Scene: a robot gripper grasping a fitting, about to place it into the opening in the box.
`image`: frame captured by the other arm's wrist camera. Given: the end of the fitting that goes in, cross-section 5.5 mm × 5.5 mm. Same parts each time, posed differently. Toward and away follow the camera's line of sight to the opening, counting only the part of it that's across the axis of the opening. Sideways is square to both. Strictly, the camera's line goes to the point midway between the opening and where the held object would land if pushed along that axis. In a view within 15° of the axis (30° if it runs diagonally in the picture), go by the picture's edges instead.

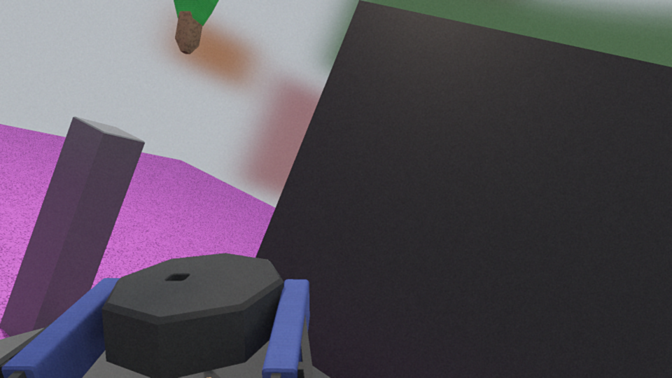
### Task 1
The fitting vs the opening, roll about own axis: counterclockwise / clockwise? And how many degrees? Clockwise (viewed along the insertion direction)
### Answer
17 degrees clockwise
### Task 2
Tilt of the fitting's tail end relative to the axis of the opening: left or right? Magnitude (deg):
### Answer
11 degrees right
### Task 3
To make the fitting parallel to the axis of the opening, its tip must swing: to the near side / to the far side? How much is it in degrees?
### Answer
4 degrees to the far side
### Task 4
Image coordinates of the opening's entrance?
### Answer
[177, 277]

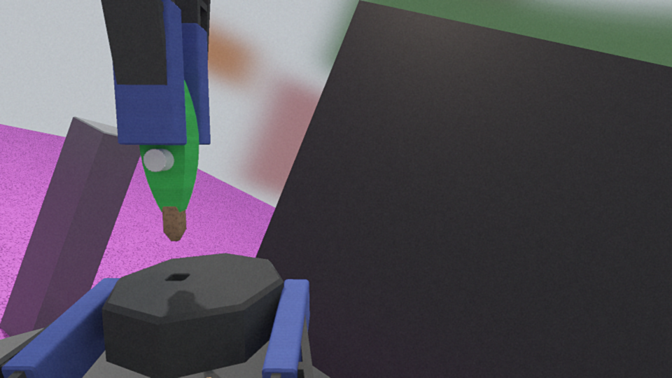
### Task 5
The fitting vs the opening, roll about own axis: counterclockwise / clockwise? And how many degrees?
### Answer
0 degrees
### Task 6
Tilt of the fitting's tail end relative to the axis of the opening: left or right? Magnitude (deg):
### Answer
0 degrees
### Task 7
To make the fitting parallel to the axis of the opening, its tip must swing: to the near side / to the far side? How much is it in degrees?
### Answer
0 degrees
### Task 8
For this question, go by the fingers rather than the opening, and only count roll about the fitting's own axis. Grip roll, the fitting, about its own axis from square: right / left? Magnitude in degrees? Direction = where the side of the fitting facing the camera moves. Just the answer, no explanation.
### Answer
0 degrees
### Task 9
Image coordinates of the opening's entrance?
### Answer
[177, 277]

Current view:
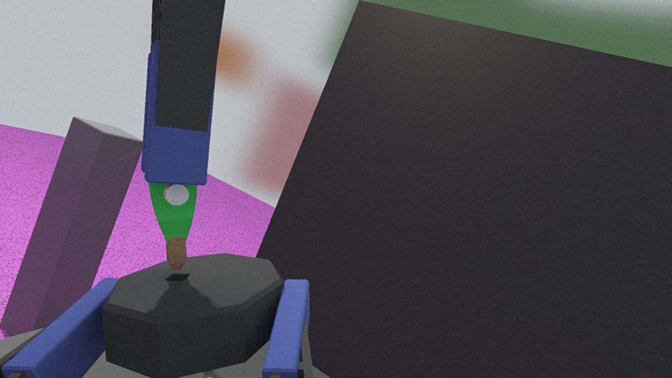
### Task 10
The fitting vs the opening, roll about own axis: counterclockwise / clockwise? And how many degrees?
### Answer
32 degrees counterclockwise
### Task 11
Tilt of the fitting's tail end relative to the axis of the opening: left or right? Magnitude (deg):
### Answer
0 degrees
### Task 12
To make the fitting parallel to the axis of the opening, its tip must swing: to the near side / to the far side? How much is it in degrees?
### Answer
0 degrees
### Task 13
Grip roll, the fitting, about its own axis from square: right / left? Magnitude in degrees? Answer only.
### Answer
0 degrees
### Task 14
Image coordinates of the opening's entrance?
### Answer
[177, 277]

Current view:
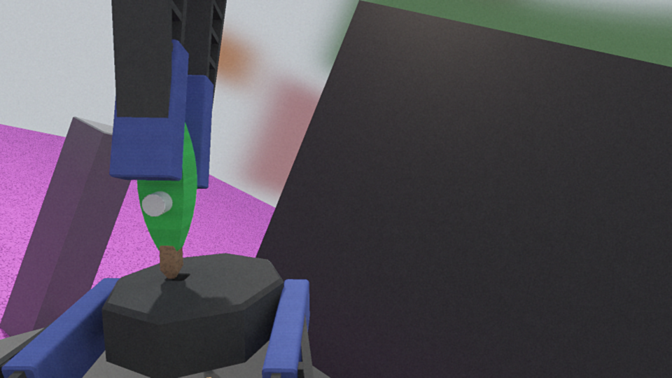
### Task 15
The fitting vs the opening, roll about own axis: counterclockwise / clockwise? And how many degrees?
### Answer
2 degrees counterclockwise
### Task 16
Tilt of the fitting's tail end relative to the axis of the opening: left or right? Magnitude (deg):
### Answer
1 degree right
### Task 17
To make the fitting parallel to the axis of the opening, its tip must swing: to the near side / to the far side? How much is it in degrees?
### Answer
4 degrees to the near side
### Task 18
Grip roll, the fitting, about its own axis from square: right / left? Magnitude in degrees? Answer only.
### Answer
1 degree right
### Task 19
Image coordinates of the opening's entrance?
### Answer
[177, 277]

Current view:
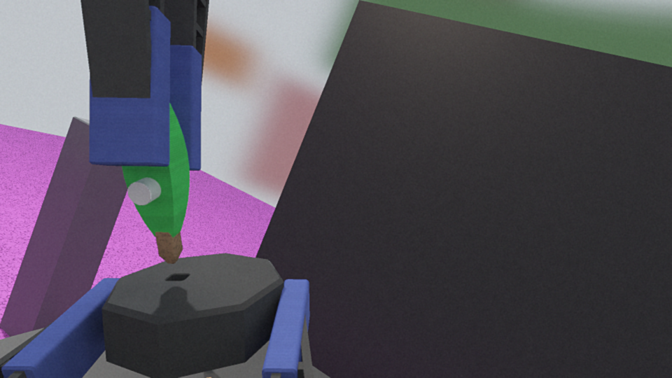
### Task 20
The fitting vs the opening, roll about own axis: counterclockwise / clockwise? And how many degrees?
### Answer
3 degrees clockwise
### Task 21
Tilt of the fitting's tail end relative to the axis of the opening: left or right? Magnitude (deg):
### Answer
5 degrees left
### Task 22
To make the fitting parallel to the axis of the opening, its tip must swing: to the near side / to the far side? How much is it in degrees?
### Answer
10 degrees to the near side
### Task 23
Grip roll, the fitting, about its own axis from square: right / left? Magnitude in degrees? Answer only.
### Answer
6 degrees left
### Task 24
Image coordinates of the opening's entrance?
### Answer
[177, 277]
